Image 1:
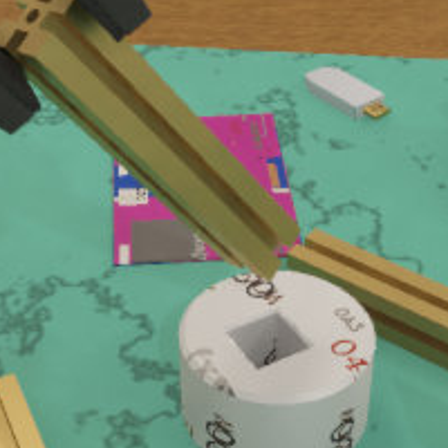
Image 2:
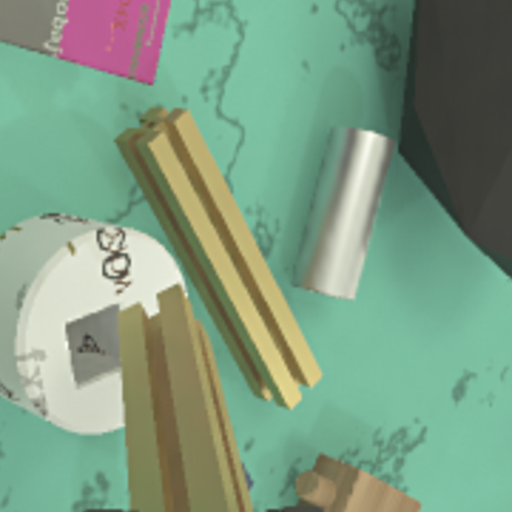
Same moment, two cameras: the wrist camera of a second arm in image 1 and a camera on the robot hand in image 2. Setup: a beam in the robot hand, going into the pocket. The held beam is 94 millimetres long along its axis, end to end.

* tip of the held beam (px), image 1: [263, 246]
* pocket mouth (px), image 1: [267, 337]
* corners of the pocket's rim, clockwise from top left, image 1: [225, 330], [277, 309], [310, 345], [257, 367]
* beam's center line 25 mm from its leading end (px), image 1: [214, 197]
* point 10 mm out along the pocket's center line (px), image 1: [268, 307]
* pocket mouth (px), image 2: [99, 344]
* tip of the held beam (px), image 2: [163, 326]
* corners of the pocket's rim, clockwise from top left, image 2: [66, 324], [120, 303], [130, 363], [77, 386]
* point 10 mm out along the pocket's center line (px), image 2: [123, 354]
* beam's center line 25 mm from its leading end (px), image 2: [171, 376]
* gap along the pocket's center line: 22 mm
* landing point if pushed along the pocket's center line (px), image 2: [105, 306]
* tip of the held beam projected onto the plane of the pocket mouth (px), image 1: [262, 313]
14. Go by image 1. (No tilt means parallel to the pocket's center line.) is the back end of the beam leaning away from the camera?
no
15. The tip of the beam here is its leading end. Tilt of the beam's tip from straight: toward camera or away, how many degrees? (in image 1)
Away, 22°
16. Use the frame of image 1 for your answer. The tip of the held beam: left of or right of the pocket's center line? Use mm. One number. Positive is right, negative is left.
-1
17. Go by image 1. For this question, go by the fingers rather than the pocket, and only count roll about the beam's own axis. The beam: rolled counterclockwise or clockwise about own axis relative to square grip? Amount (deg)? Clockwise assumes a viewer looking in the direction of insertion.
27° counterclockwise
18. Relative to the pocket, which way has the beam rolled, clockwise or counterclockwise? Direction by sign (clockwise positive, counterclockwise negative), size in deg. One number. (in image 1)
-19
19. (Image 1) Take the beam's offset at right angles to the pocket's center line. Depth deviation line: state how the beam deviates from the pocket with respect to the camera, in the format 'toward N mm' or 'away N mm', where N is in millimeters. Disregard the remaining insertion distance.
away 9 mm
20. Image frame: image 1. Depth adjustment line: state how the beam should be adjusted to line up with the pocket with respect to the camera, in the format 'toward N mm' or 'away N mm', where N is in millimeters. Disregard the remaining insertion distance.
toward 9 mm
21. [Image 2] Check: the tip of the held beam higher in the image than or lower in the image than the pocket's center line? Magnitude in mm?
9 mm higher
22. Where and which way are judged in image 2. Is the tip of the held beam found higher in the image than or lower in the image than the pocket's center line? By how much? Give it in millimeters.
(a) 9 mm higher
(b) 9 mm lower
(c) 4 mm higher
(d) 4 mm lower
a
